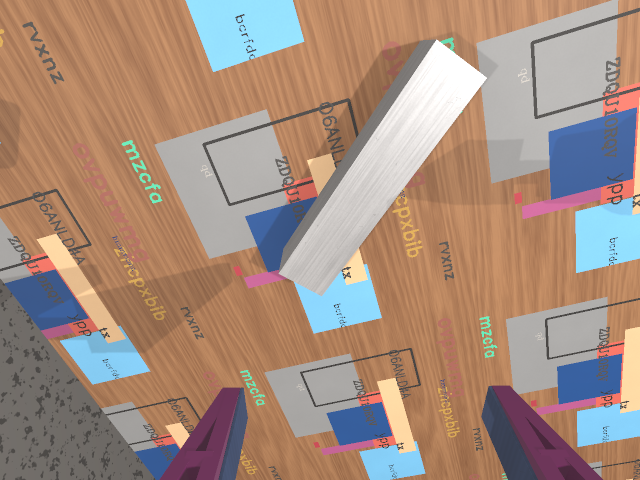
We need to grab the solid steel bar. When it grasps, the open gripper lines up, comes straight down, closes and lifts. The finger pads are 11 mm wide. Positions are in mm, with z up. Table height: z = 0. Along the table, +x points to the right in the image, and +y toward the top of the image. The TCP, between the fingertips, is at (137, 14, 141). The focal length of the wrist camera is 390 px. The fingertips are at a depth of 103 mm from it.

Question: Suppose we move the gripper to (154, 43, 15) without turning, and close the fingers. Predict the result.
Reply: It swings in the fingers, since they grip too far from its center of mass.
